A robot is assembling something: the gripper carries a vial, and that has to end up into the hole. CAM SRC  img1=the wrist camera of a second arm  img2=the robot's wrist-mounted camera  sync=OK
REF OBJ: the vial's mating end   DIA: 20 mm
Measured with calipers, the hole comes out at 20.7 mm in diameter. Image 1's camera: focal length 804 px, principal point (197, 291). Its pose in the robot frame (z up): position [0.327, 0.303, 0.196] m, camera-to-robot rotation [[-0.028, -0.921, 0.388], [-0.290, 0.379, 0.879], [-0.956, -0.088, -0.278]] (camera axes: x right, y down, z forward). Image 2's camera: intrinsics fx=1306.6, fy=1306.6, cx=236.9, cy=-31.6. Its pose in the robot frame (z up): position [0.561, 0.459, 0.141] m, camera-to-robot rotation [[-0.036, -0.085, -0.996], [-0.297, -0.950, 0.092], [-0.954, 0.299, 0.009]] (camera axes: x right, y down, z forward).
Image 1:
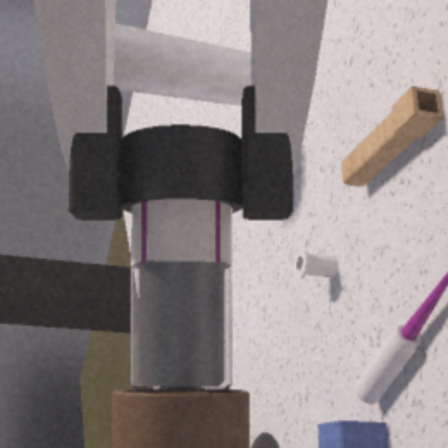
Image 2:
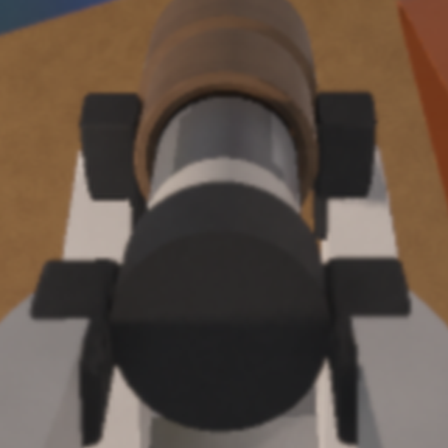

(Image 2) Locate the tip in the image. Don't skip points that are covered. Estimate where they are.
(226, 160)
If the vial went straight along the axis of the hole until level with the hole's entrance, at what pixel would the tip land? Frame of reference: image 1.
(181, 390)
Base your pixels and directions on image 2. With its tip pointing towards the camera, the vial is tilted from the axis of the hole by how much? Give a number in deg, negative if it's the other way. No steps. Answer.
0.0
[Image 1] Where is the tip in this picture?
(181, 389)
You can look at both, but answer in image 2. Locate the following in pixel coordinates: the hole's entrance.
(226, 160)
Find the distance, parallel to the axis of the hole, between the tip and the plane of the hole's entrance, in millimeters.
0.1 mm
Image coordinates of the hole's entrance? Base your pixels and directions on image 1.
(181, 390)
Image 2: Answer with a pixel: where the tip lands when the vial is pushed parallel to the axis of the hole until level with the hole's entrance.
(226, 160)
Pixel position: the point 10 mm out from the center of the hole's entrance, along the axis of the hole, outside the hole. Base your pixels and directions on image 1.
(181, 339)
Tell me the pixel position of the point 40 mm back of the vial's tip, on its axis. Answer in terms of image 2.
(221, 291)
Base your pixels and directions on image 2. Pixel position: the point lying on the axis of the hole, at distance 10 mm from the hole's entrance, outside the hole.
(225, 187)
